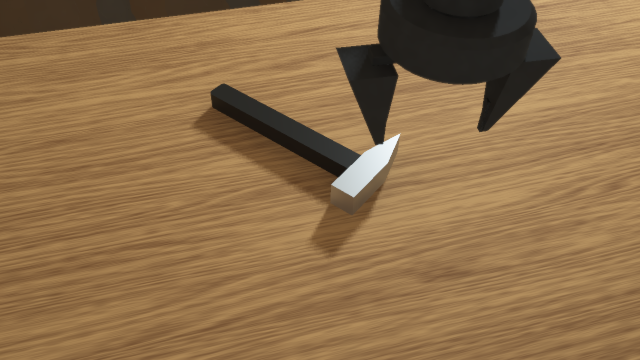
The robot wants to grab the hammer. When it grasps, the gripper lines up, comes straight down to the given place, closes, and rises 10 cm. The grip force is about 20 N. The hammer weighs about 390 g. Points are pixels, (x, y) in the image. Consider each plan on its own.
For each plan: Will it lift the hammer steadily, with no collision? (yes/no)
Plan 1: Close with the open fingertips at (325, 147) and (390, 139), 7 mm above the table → no
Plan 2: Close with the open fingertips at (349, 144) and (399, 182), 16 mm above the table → yes
